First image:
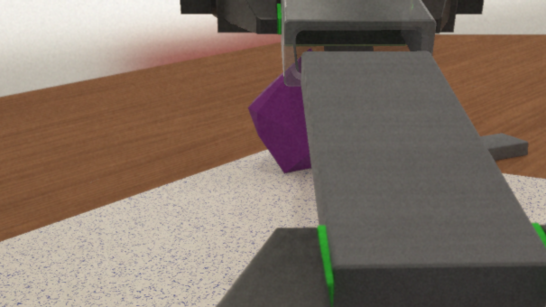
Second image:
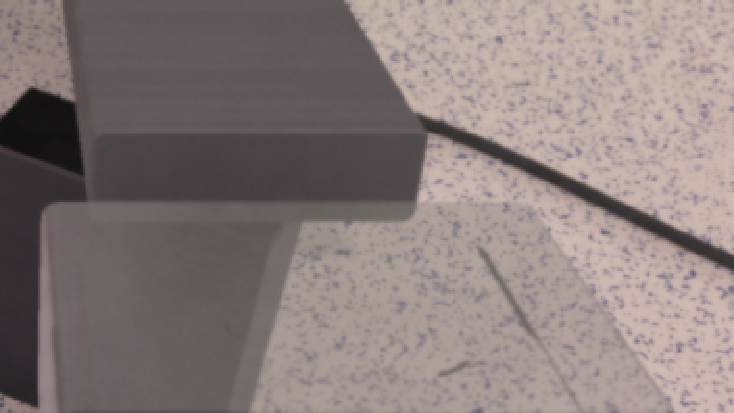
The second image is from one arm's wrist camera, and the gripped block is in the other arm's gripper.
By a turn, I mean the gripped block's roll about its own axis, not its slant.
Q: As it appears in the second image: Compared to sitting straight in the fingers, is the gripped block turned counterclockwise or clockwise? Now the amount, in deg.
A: 0.0°
